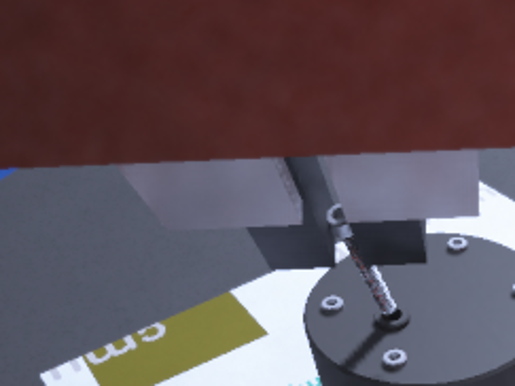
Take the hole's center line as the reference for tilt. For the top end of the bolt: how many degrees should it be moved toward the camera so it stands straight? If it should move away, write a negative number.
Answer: -14°
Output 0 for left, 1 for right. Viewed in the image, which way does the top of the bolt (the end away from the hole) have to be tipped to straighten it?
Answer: 1
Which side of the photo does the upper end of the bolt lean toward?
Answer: The left.
